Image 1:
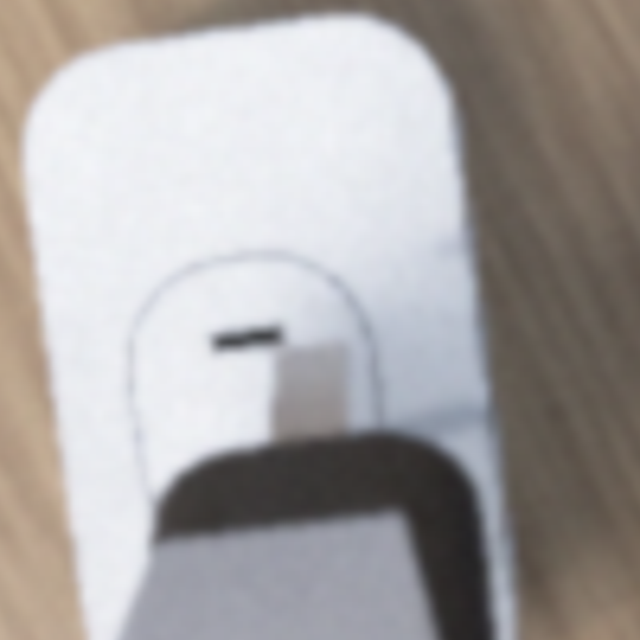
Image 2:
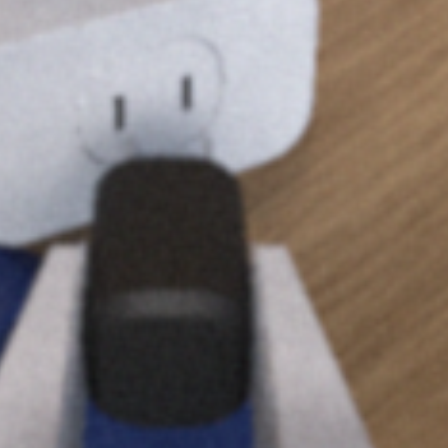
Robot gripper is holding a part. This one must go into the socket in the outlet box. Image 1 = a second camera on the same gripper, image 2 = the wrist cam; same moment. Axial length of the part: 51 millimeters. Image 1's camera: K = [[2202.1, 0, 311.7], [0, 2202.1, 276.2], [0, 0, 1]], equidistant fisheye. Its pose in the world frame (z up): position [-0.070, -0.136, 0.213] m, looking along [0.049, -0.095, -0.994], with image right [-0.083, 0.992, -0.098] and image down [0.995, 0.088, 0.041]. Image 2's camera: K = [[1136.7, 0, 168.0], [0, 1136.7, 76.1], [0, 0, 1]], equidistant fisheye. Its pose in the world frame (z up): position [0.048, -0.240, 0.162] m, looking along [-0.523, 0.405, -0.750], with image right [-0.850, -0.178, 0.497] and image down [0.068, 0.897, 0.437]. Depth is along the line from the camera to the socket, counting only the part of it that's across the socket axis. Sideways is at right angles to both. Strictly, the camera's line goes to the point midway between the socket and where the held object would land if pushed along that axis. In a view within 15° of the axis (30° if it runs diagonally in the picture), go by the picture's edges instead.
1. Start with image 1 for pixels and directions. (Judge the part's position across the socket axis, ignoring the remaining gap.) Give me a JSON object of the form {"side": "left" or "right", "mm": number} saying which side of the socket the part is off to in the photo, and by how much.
{"side": "right", "mm": 6}

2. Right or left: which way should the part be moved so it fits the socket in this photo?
left

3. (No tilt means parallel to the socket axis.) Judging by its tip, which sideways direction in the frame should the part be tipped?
Right

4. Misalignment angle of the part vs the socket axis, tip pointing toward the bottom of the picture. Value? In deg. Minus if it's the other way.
-29

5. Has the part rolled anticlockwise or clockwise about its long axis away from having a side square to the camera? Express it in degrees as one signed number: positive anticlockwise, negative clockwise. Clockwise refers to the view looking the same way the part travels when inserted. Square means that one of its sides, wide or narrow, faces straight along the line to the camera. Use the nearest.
8
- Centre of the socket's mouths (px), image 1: (256, 410)
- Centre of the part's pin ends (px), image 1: (321, 410)
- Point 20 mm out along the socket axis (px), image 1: (225, 435)
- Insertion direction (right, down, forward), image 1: [0.10, -0.04, 0.99]
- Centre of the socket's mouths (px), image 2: (153, 102)
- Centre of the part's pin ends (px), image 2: (168, 150)
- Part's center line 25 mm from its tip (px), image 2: (168, 247)
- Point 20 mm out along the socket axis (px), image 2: (216, 161)
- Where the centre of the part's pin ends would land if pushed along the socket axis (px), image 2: (152, 134)
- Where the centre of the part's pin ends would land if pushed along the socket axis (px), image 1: (327, 404)

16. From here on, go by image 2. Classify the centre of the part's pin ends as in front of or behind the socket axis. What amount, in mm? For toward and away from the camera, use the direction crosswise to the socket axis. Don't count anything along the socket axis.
5 mm behind
